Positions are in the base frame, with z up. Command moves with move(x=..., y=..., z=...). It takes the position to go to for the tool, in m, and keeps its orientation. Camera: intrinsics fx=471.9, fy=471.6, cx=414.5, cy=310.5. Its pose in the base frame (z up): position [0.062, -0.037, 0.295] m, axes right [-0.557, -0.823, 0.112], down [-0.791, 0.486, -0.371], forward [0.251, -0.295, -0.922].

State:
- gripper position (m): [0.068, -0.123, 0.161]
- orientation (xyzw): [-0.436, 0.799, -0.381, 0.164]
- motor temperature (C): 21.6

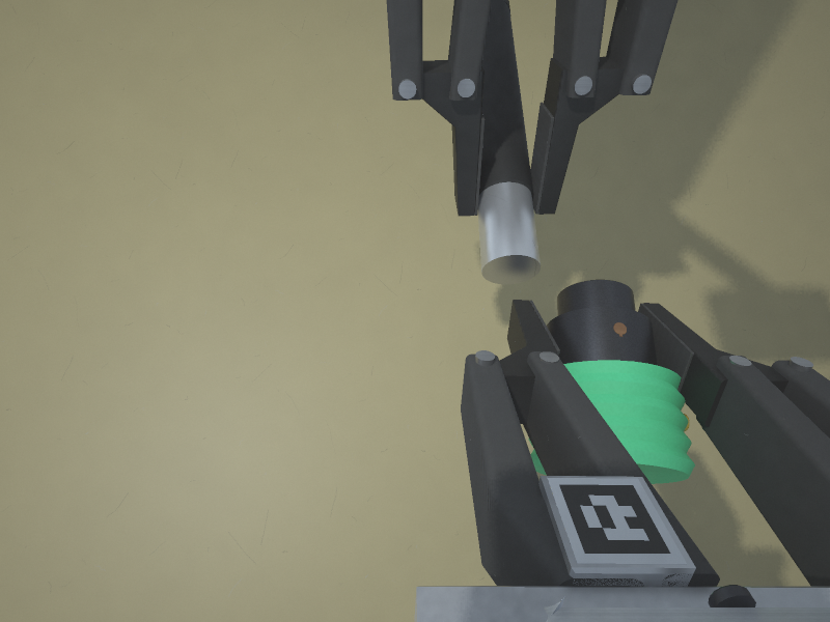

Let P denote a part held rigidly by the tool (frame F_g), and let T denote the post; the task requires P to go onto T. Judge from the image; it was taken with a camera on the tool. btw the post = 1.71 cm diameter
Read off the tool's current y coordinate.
-0.123 m
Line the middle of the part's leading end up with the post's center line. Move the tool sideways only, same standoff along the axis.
move(x=0.085, y=-0.099, z=0.170)
